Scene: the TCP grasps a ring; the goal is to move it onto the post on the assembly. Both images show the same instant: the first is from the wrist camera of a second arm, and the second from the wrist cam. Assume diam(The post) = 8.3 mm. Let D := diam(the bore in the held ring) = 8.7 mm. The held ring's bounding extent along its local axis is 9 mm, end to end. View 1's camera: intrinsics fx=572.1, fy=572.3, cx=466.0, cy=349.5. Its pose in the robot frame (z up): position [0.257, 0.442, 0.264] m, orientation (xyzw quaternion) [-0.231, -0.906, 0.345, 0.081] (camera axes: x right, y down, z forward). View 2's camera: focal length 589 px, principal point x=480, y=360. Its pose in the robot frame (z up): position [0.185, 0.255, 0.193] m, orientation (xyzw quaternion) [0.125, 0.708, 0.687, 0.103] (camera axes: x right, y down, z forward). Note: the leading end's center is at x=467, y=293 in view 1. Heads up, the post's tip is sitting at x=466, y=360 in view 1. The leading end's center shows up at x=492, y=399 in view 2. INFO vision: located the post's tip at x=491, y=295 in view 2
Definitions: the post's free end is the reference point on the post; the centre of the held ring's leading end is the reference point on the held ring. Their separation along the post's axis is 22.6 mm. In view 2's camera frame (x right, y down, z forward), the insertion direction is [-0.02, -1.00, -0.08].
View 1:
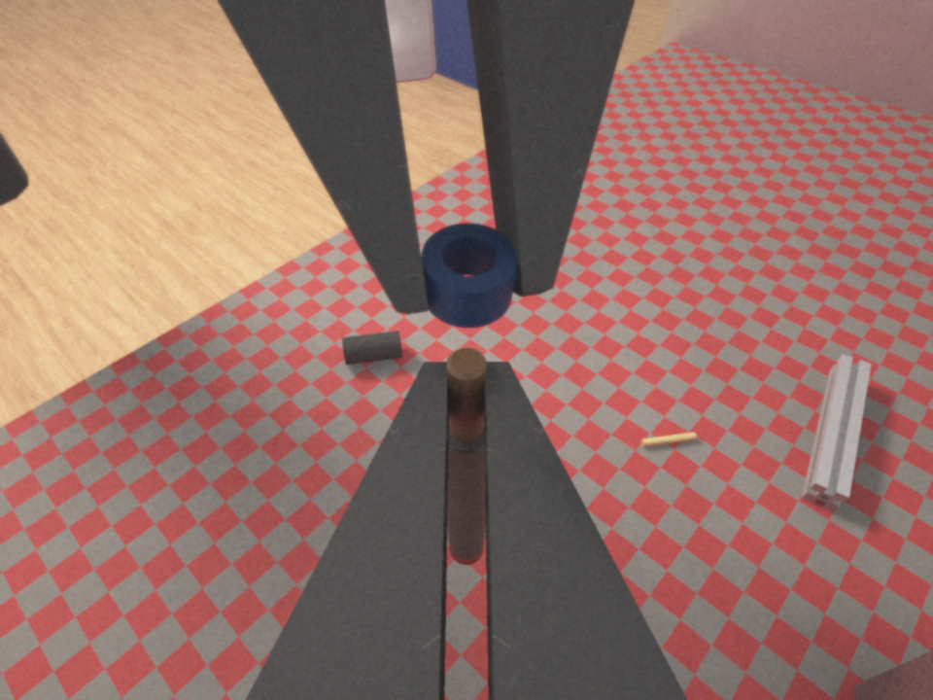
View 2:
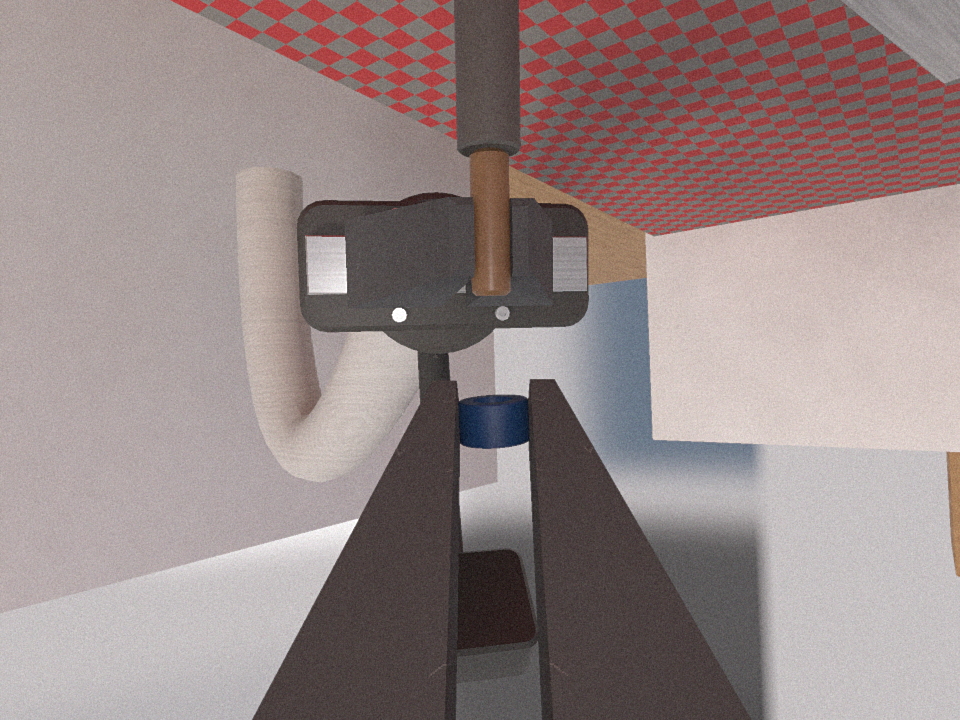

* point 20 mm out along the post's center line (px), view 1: x=466, y=297
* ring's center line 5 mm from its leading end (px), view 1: x=468, y=273
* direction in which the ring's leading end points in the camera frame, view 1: [-0.04, 0.58, 0.81]
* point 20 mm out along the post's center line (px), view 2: x=492, y=388
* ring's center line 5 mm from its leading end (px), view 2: x=494, y=421
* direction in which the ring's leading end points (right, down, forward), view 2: [-0.06, -0.99, -0.08]
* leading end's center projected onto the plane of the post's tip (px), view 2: x=490, y=295
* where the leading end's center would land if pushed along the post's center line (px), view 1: x=467, y=366

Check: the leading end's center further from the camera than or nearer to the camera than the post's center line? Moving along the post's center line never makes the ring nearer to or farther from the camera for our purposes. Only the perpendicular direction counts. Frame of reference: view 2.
further
